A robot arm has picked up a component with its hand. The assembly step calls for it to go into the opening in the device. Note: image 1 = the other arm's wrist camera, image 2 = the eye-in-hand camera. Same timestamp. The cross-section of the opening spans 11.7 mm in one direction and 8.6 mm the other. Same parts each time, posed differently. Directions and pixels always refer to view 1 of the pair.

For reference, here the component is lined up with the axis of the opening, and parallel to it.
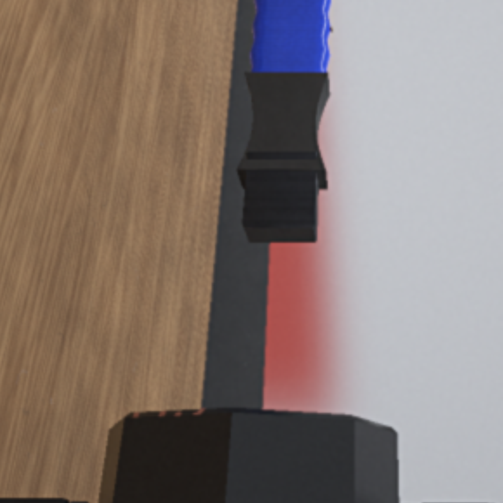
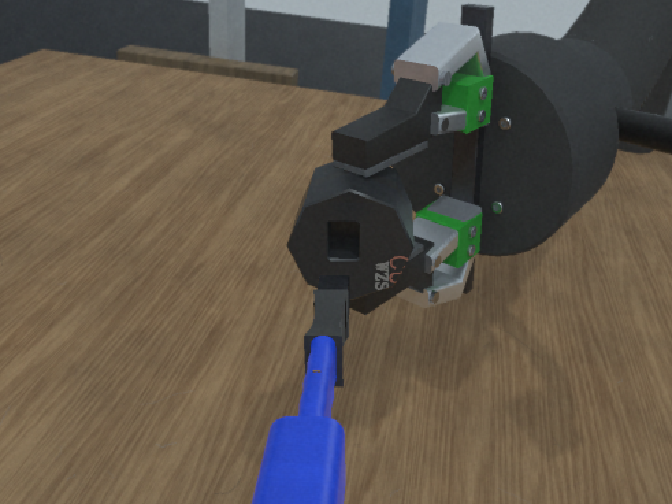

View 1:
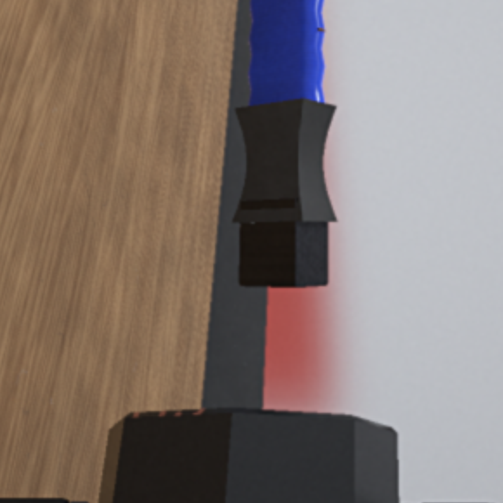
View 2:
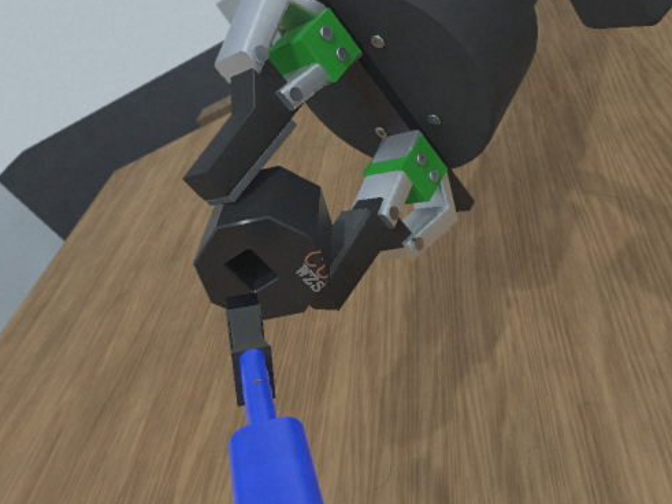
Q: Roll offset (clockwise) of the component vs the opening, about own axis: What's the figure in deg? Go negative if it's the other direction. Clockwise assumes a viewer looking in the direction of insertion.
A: 35
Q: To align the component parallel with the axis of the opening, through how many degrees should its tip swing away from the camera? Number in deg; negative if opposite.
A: -17
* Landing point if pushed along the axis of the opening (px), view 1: (276, 426)

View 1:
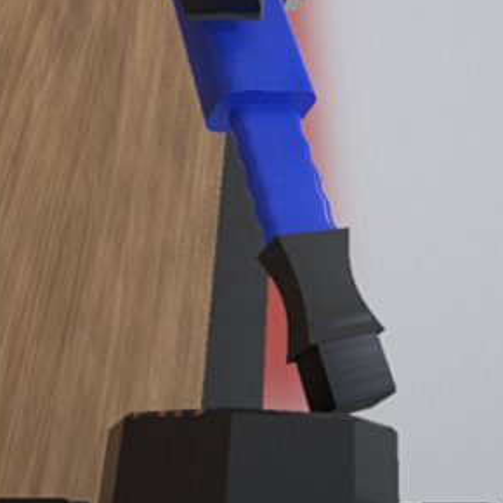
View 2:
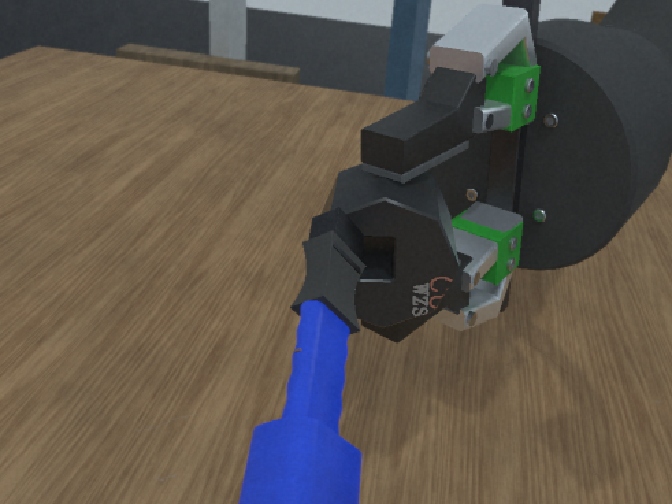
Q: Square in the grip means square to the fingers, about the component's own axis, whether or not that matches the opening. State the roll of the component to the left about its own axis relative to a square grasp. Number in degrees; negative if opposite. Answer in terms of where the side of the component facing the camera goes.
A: -31
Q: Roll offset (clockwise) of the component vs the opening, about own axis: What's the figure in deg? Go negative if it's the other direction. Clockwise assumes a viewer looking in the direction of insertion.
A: -31
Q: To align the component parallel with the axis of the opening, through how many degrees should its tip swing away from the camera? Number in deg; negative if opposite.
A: 2
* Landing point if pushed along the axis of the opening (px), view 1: (355, 435)

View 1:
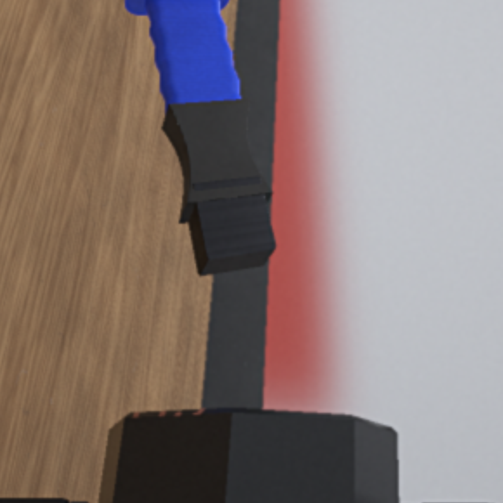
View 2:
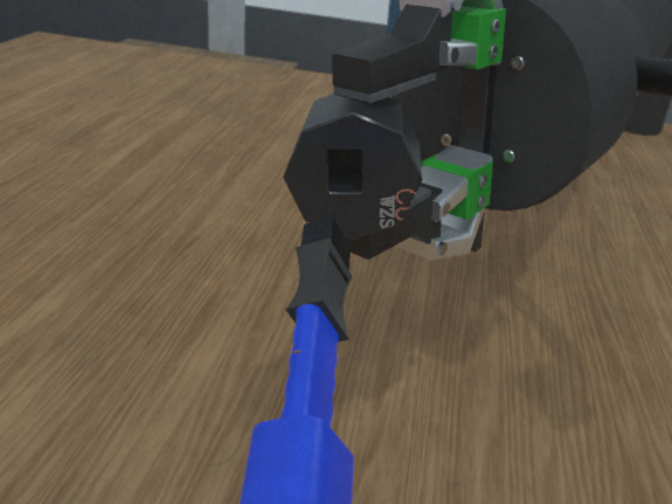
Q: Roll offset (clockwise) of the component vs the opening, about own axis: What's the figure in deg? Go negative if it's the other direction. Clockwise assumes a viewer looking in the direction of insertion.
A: -21
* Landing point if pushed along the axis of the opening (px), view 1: (224, 429)

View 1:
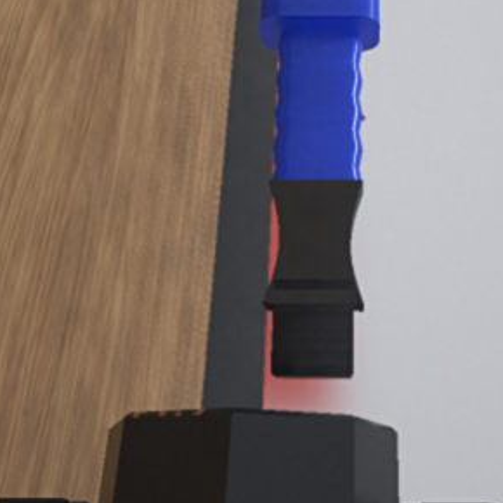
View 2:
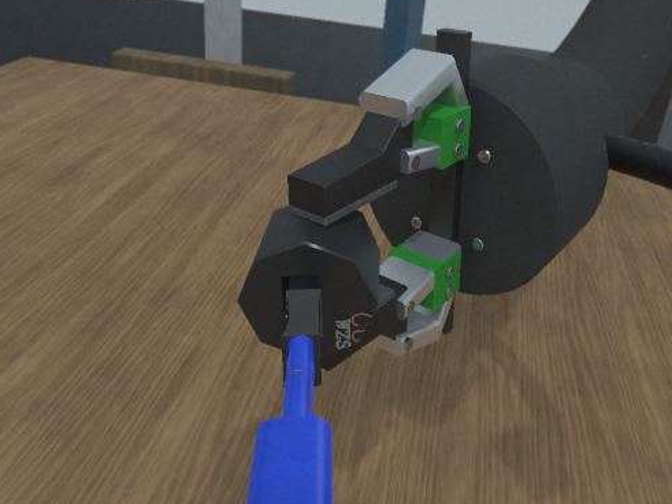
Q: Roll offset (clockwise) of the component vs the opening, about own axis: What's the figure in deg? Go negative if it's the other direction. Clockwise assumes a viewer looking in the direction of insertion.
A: 0
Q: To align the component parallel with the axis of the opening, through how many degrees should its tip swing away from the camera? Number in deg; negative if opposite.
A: -6
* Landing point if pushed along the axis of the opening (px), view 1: (311, 425)
